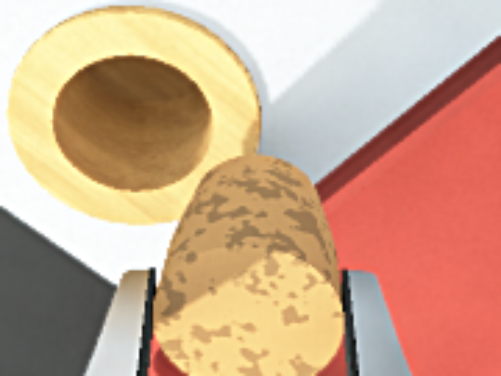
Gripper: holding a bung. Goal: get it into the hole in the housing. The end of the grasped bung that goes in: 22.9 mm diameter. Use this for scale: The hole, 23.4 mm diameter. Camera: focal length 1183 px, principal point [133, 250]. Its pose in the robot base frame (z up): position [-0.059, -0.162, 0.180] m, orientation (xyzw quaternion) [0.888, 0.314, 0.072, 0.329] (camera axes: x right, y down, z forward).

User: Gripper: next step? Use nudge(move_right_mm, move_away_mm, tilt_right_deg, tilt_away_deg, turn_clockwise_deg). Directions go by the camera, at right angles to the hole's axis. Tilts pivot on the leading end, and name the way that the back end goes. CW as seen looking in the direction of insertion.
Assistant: nudge(-18.5, -8.6, 3, 2, 0)
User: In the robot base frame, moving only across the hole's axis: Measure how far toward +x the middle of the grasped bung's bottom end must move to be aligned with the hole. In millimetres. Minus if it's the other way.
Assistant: -20.0
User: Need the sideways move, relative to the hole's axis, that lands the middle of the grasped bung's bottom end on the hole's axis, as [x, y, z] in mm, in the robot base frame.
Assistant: [-20.0, -3.9, 0.0]
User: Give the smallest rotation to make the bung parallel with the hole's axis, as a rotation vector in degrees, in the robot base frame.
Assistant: [0, 4, 0]
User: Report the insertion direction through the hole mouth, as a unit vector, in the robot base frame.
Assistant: [0.00, 0.00, -1.00]
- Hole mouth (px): [132, 126]
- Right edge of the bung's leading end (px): [319, 214]
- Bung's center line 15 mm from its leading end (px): [250, 272]
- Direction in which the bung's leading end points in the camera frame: [0.13, -0.59, 0.79]
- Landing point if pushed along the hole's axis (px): [255, 183]
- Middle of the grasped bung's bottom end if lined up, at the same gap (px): [129, 150]
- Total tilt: 4°
